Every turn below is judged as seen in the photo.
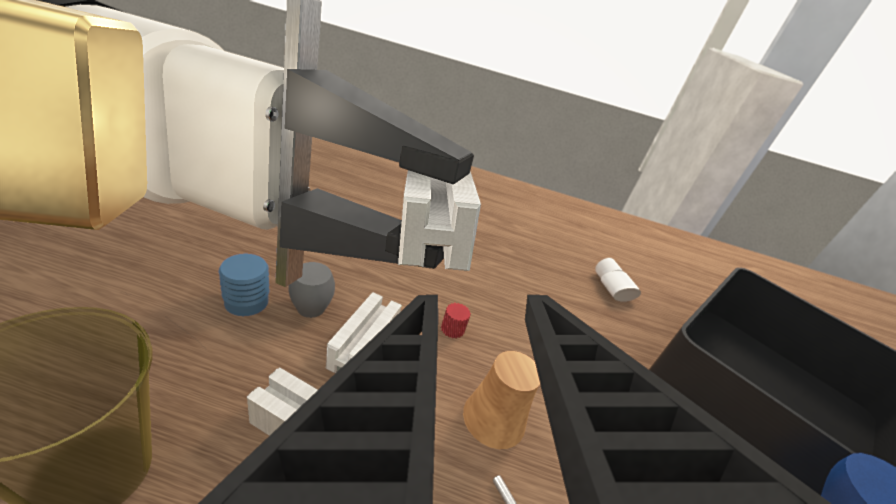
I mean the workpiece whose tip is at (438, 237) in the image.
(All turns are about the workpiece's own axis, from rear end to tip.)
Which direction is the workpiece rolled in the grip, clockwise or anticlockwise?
anticlockwise
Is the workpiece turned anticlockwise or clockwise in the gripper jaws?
anticlockwise
